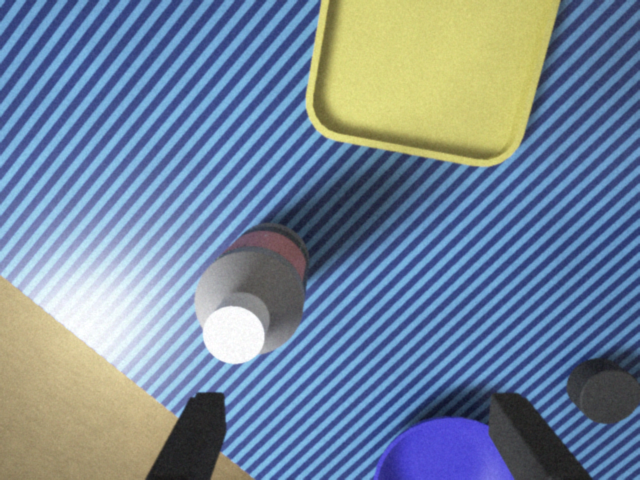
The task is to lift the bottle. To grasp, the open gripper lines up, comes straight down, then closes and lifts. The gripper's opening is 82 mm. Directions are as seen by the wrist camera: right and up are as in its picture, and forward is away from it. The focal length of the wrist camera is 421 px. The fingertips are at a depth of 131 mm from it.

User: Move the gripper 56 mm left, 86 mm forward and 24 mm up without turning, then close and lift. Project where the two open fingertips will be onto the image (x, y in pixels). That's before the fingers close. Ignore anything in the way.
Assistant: (155, 299) and (313, 299)

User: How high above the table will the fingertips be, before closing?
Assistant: 107 mm

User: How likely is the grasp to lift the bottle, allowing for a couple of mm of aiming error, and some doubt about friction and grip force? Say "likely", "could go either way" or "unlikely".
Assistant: likely

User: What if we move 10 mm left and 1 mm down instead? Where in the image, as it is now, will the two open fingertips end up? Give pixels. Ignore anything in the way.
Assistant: (194, 415) and (457, 415)

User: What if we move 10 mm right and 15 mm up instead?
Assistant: (258, 364) and (521, 365)
